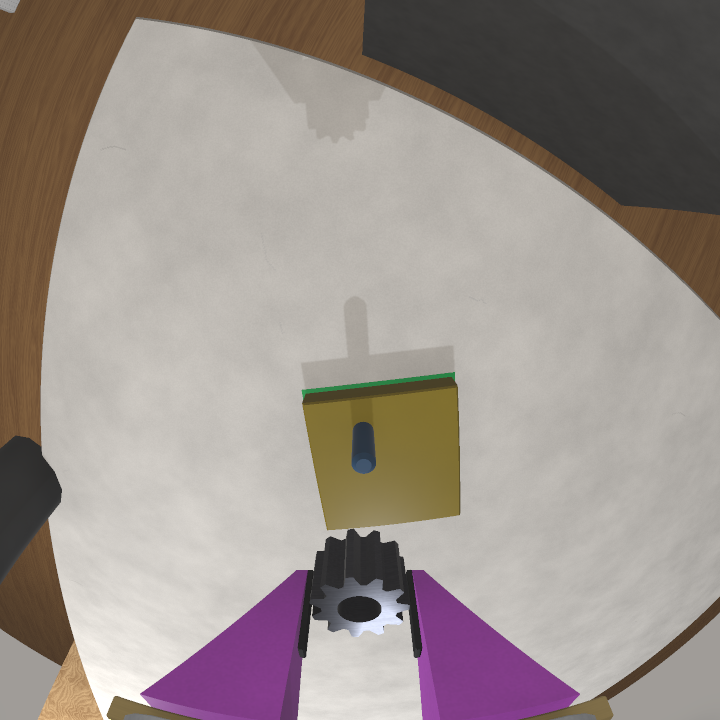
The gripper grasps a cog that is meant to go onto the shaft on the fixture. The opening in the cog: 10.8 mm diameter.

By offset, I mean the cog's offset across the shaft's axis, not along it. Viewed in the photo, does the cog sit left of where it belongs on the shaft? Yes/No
Yes
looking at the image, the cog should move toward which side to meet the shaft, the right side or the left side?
the right side
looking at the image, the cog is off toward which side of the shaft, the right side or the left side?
the left side
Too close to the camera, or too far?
Too close.
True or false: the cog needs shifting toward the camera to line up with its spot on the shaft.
False
